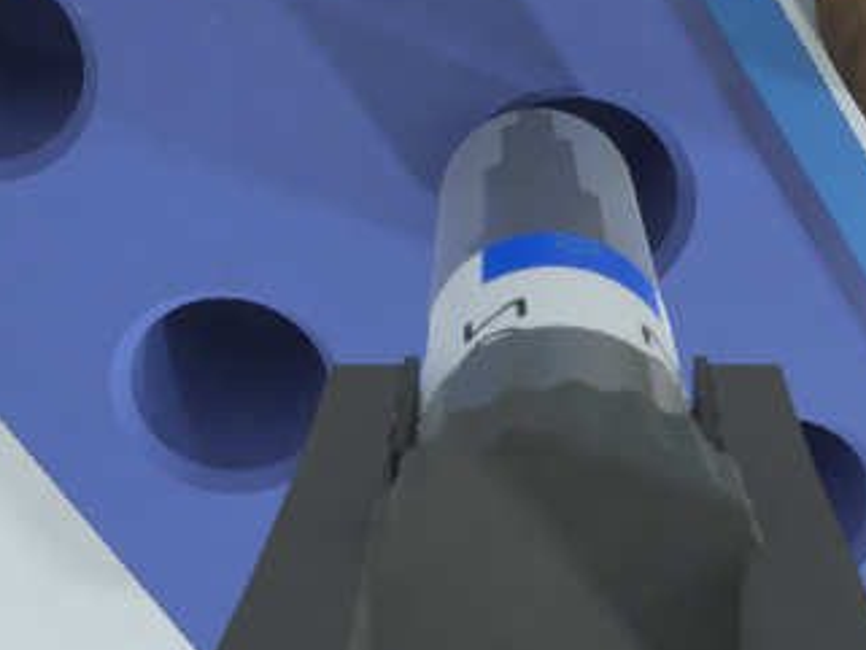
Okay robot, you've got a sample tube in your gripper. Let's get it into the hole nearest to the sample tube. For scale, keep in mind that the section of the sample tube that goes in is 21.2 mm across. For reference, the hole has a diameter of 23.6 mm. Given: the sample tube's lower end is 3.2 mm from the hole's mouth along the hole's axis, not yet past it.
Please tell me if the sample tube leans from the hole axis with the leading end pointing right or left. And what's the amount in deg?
Left, 1.9 deg
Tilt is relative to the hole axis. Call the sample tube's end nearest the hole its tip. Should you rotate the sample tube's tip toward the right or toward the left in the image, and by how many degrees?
Toward the right, 1.9°
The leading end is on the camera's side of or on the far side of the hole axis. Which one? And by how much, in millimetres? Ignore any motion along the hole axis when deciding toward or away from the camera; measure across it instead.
Camera's side, 1.6 mm
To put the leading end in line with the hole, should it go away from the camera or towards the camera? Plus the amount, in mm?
Away, 1.6 mm
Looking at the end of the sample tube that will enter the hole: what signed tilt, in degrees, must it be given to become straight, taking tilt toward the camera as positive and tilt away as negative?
5.9°
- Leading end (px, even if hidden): [536, 200]
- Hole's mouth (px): [573, 202]
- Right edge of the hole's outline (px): [679, 202]
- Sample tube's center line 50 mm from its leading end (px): [550, 380]
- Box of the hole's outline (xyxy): [469, 103, 678, 295]
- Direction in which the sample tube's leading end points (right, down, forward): [-0.03, -0.32, 0.95]
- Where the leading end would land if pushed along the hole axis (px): [537, 188]
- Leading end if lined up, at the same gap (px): [574, 213]
